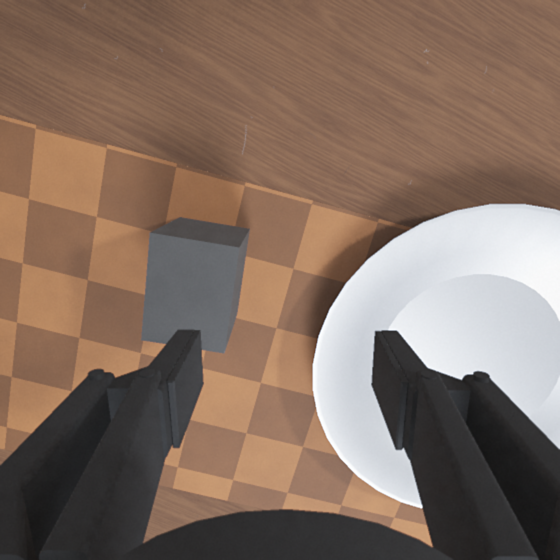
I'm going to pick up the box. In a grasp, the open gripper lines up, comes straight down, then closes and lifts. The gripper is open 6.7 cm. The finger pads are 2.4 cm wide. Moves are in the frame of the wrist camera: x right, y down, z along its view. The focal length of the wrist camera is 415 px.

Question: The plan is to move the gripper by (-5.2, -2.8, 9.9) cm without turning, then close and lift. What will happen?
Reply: It's held firmly, and lifts cleanly.

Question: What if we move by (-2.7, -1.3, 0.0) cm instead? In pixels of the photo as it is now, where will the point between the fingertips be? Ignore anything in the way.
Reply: (218, 324)

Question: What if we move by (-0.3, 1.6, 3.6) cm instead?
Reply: (279, 378)

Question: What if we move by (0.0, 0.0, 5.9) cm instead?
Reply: (285, 337)

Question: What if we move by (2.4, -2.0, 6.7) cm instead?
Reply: (328, 298)

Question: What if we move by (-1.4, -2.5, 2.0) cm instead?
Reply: (255, 293)

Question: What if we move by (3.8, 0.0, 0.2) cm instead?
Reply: (382, 356)

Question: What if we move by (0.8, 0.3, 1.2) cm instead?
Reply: (304, 358)

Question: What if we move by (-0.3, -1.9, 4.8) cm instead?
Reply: (280, 302)
